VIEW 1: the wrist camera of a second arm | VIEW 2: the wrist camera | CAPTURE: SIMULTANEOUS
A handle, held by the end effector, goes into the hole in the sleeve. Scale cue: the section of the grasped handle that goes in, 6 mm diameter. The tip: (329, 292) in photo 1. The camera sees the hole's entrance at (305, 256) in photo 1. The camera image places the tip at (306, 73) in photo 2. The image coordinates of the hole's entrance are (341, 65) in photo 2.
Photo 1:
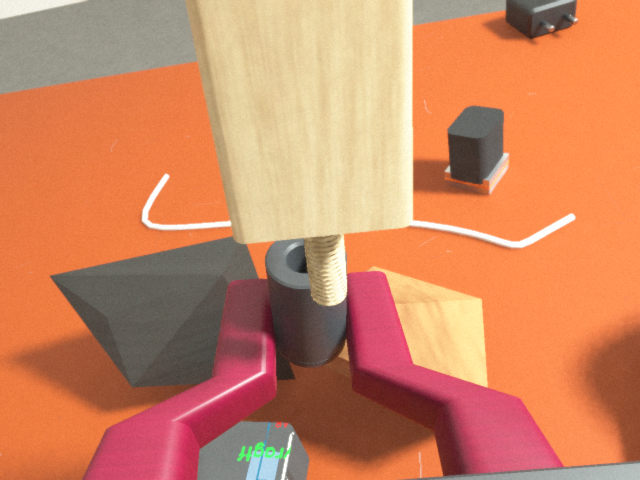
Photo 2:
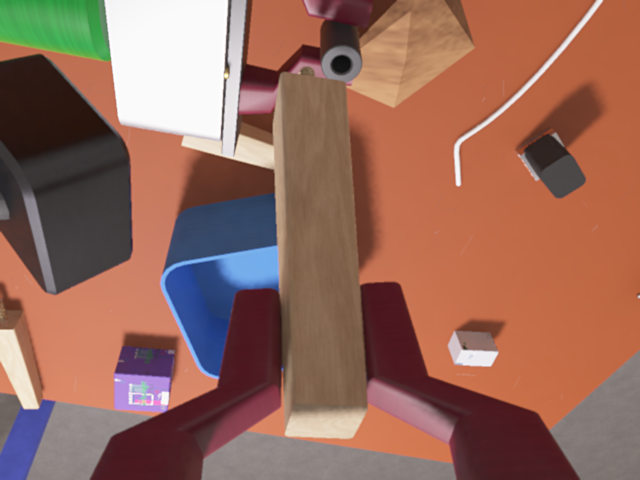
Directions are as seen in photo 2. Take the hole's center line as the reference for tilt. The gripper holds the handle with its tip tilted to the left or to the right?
The tip is tilted to the left.
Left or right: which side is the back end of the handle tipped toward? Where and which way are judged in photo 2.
Right
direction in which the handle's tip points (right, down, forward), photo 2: [-0.04, -0.71, 0.70]
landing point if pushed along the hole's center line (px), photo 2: (306, 67)
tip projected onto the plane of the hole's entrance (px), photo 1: (329, 307)
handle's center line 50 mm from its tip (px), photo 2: (311, 155)
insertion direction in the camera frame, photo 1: [0.03, 0.72, 0.69]
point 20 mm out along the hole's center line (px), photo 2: (344, 95)
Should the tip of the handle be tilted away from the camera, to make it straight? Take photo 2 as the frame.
No
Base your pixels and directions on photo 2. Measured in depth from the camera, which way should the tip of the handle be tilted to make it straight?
Toward the camera
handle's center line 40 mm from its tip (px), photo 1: (304, 53)
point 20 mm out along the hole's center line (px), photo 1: (300, 168)
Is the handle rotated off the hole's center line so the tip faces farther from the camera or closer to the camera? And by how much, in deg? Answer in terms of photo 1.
closer, 1 degree
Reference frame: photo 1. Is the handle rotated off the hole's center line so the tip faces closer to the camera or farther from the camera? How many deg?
closer, 1 degree
